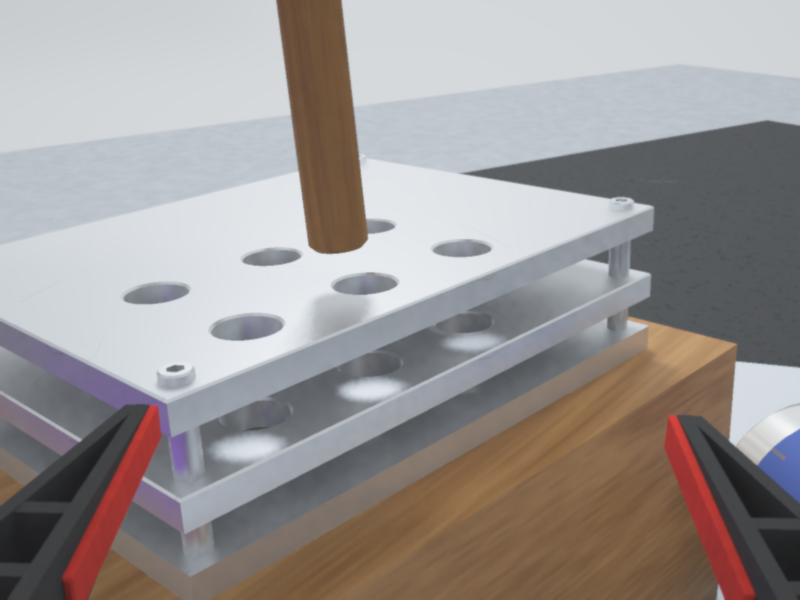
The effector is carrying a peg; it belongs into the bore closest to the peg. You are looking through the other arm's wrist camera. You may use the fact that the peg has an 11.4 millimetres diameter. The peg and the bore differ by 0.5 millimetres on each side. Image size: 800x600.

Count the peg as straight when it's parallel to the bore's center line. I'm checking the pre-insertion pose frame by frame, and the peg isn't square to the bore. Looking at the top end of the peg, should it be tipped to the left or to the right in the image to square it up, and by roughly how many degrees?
To the right, about 3.1°

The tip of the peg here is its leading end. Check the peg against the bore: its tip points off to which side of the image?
Right

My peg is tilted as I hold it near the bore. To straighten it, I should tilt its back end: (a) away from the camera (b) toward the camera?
b

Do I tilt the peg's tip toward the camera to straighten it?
No.

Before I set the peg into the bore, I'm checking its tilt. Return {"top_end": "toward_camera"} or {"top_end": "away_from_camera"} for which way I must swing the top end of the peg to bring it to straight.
{"top_end": "toward_camera"}

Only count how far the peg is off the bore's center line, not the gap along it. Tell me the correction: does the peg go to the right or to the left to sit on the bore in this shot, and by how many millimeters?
To the right, 4 millimeters

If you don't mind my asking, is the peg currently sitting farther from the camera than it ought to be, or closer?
closer

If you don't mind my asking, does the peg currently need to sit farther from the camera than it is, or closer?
farther
